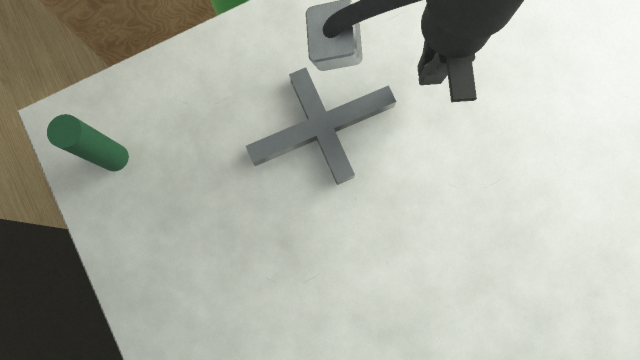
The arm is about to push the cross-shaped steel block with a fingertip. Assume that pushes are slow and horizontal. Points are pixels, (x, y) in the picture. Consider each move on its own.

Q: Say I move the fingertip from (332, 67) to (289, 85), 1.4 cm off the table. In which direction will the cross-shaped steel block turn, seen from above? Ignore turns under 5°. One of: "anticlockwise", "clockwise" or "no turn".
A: anticlockwise

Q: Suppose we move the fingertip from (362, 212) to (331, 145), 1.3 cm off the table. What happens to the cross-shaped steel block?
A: It slides along with almost no turn.

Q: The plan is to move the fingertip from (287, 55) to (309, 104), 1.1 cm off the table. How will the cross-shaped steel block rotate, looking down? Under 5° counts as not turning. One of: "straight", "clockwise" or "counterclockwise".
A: straight

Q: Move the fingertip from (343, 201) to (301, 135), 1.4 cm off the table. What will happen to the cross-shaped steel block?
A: It slides, and turns clockwise by about 25° (seen from above).

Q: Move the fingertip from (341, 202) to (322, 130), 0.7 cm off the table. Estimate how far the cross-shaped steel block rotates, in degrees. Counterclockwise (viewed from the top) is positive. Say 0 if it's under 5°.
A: 0

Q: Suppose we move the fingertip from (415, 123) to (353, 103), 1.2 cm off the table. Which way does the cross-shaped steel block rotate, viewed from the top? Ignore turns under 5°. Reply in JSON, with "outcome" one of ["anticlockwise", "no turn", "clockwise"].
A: {"outcome": "anticlockwise"}

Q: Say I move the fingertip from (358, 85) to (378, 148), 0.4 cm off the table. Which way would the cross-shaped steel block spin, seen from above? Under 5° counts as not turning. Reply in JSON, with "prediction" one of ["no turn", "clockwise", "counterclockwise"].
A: {"prediction": "clockwise"}

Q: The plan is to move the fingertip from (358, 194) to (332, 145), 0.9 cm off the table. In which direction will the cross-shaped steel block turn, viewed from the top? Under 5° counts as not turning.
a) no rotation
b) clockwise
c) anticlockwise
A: a

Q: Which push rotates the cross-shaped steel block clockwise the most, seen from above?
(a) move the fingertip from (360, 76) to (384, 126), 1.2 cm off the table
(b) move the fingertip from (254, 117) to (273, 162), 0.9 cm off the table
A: (a)
